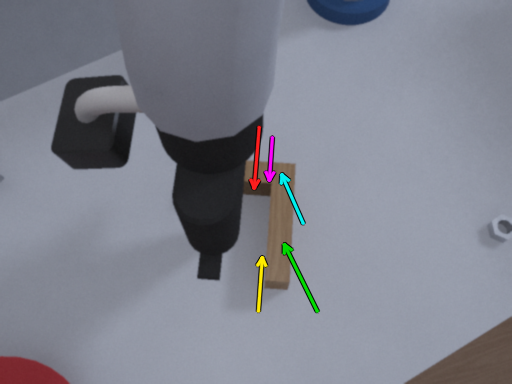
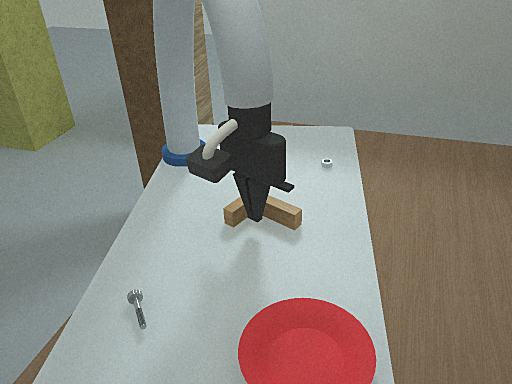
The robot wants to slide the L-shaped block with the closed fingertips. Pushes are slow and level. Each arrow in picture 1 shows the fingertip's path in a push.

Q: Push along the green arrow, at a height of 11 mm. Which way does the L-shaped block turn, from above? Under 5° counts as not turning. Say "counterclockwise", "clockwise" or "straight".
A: clockwise
